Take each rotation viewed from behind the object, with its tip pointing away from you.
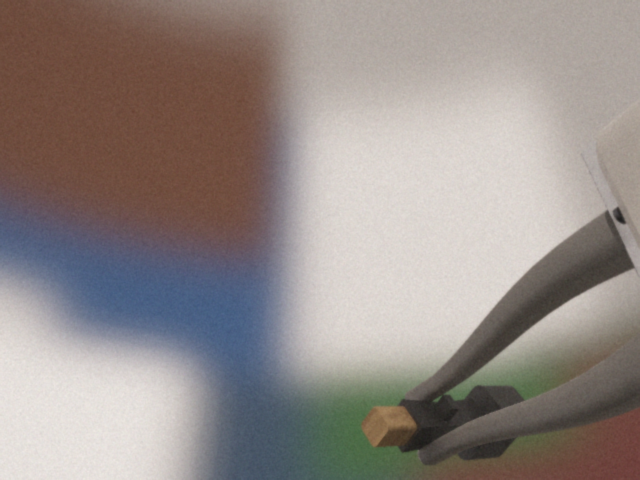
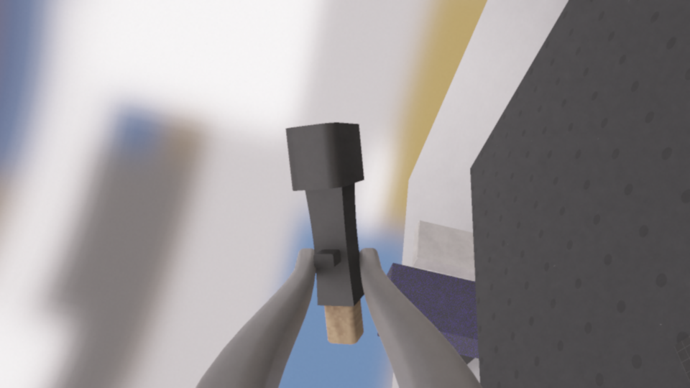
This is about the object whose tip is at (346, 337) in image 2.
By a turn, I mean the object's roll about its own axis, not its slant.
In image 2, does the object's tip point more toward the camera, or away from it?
away
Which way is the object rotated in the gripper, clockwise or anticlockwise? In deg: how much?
clockwise, 21 degrees
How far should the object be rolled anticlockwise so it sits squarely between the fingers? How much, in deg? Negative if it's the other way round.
+21
